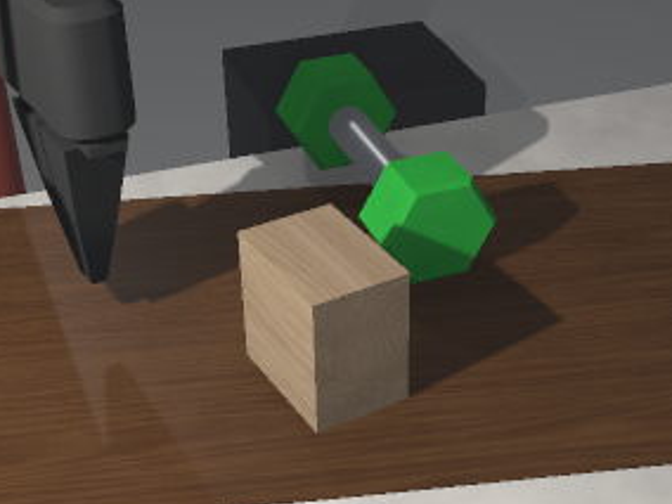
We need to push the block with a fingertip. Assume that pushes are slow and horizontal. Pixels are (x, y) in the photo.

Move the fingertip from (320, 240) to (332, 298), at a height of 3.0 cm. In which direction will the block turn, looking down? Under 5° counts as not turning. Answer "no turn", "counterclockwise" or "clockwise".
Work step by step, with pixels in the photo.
In the photo, it goes mostly down.
The center of mass is at (323, 316). Projected to the push's height, it's at (324, 325).
The push's line passes right of the center of mass.
Pushing down, right of the center of mass, turns it clockwise.
Answer: clockwise
